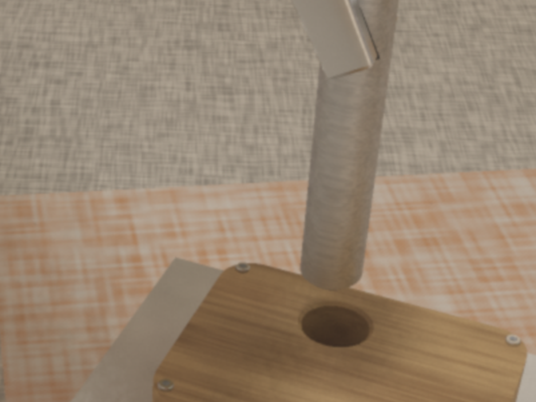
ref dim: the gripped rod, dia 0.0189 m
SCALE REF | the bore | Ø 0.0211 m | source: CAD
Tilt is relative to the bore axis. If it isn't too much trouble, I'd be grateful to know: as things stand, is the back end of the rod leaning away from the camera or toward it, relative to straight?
Toward
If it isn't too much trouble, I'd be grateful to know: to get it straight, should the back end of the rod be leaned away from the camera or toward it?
Away
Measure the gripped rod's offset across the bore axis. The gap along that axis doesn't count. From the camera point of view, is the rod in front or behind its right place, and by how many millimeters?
Behind, 3.1 mm
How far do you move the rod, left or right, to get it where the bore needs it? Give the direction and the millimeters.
3.5 mm right
